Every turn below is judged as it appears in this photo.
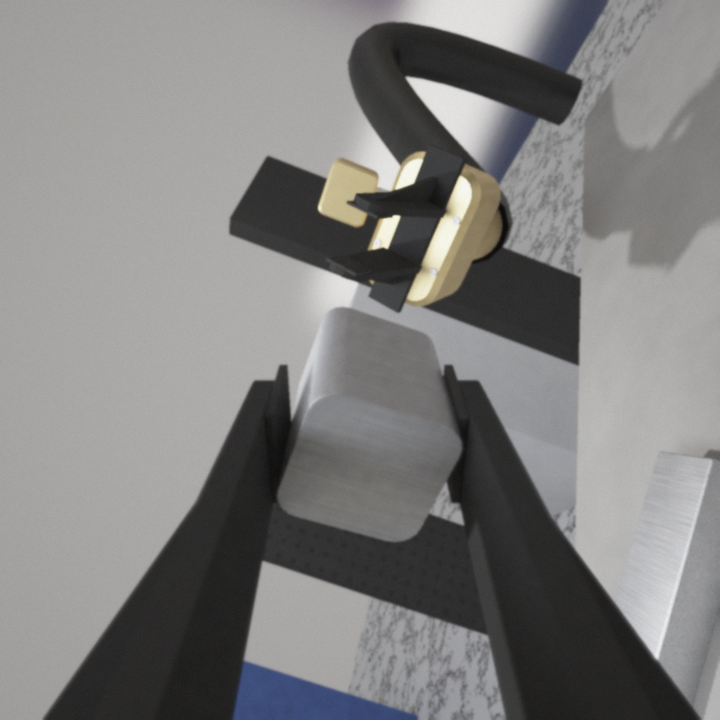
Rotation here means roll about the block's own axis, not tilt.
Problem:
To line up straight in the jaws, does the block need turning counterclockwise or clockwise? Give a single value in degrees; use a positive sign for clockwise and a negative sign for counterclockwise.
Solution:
-20
